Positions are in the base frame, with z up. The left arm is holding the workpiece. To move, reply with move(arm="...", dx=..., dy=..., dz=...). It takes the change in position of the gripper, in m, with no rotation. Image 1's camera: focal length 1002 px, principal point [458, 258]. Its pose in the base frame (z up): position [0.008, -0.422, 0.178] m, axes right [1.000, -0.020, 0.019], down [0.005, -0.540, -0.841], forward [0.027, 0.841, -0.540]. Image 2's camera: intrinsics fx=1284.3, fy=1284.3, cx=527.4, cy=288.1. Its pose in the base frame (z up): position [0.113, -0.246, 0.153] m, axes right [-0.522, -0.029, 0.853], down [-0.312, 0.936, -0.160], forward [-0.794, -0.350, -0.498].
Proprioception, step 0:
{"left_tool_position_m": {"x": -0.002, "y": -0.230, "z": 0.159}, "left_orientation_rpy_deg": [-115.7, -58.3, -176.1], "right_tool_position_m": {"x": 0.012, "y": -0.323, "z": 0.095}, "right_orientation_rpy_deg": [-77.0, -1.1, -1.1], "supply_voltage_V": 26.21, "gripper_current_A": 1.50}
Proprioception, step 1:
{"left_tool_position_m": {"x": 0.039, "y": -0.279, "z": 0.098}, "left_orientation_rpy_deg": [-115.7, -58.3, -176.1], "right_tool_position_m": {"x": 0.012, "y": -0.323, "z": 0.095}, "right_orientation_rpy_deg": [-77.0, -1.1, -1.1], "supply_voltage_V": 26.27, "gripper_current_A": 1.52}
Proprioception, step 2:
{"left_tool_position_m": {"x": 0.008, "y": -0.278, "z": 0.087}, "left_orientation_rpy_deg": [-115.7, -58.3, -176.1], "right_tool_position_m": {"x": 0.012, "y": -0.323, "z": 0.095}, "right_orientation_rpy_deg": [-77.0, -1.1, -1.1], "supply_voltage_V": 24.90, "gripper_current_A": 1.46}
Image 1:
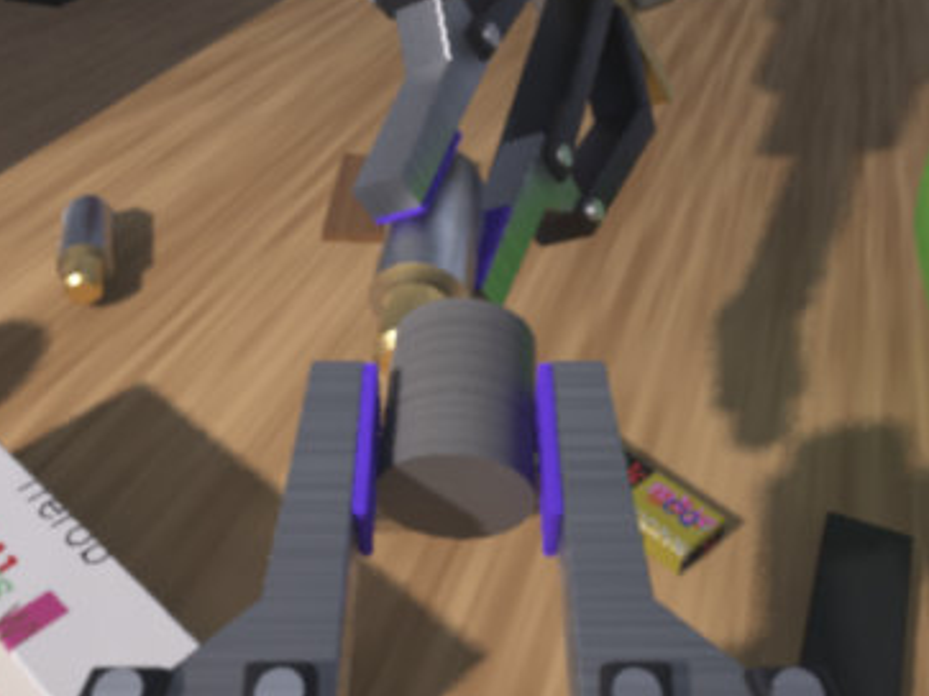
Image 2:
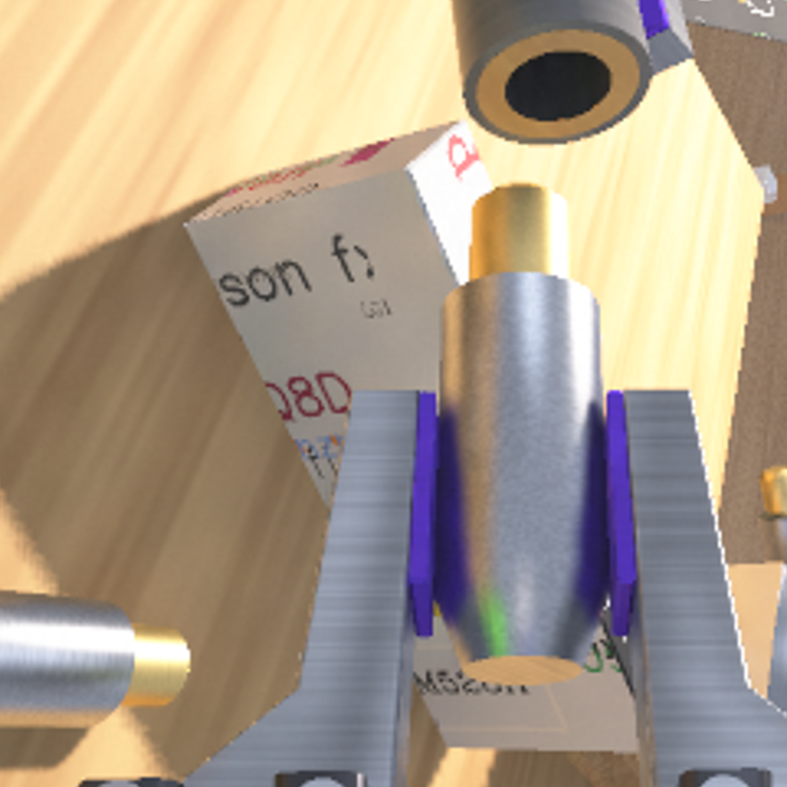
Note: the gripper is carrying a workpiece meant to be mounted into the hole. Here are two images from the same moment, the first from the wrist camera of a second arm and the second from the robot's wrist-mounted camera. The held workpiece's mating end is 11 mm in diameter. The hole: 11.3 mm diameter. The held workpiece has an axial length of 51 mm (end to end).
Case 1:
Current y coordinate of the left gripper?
-0.278 m

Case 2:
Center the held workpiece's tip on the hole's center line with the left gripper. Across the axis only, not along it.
move(arm="left", dx=0.009, dy=-0.003, dz=0.011)
